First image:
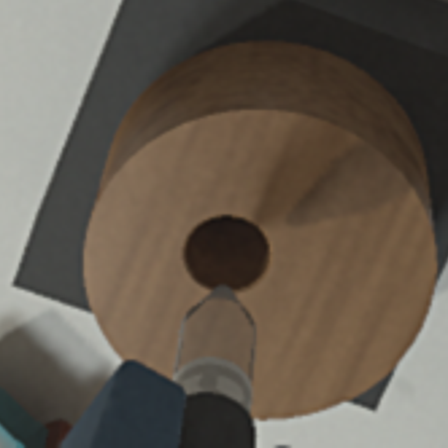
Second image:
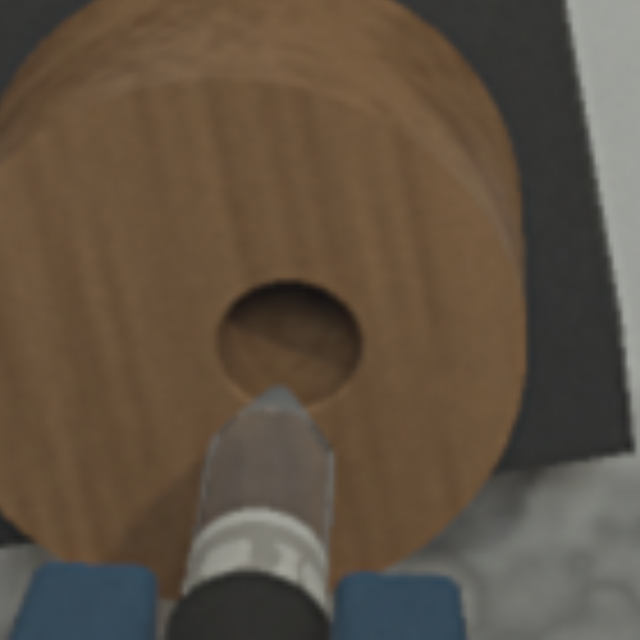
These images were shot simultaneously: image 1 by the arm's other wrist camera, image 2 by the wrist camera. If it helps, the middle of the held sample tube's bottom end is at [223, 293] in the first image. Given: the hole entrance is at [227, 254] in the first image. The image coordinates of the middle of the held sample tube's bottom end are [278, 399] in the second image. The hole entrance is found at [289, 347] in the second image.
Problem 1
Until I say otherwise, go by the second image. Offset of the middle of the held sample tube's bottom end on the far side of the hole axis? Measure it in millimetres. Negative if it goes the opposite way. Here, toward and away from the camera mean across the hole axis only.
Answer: -0.5
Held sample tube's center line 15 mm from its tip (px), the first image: [213, 377]
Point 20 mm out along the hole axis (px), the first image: [215, 361]
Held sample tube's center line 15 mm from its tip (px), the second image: [260, 544]
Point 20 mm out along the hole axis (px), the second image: [267, 532]
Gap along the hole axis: 7.0 mm
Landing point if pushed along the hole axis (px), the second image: [285, 340]
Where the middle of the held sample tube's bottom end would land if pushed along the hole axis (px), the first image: [227, 258]
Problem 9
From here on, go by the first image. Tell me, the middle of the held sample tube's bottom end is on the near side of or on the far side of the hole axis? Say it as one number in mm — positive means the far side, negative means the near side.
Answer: 0.6
